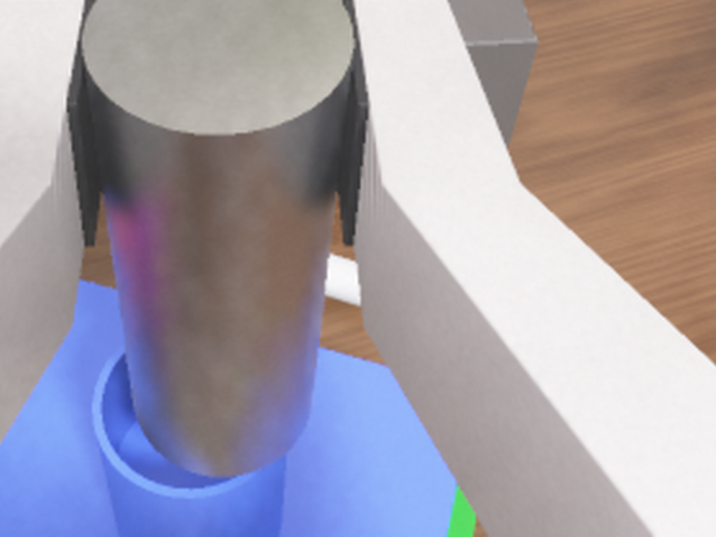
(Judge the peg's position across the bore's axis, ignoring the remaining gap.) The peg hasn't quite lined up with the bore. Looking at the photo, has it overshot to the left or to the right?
It has overshot to the right.
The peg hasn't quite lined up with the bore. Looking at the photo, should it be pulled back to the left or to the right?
It should be pulled back to the left.
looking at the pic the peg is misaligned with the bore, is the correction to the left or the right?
to the left
